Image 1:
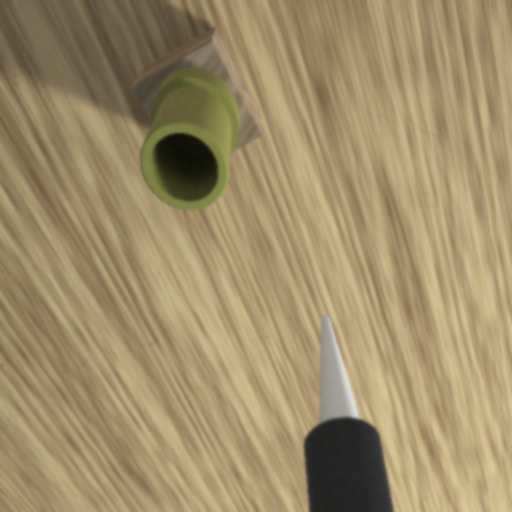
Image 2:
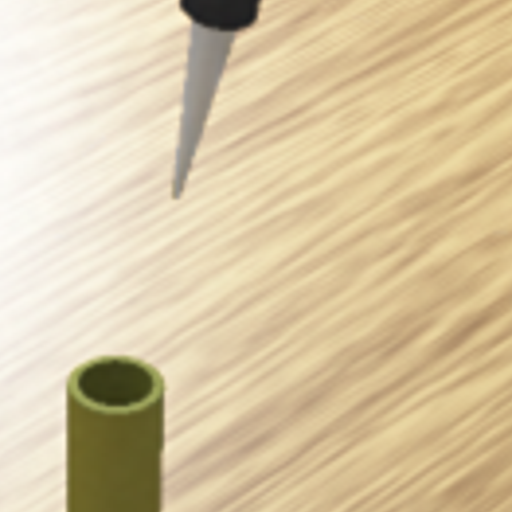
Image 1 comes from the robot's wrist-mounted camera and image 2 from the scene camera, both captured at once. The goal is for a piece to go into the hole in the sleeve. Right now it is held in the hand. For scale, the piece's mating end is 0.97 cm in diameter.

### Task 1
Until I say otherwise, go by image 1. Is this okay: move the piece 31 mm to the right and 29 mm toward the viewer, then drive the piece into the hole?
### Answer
Not yet. That move goes the wrong way. Swing the piece's back end 11° toward the viewer, pivoting on its leading end. Shift the piece 31 mm to the left and 29 mm toward the viewer. Then push it straight in.
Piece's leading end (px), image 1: [325, 318]
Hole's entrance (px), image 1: [185, 168]
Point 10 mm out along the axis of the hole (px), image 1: [182, 180]
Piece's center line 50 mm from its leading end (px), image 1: [345, 470]
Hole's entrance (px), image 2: [116, 383]
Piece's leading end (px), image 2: [175, 197]
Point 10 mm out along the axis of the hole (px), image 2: [116, 342]
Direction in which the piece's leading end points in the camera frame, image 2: [-0.17, 0.86, 0.48]
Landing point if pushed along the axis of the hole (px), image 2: [173, 265]
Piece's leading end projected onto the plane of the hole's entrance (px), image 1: [319, 290]
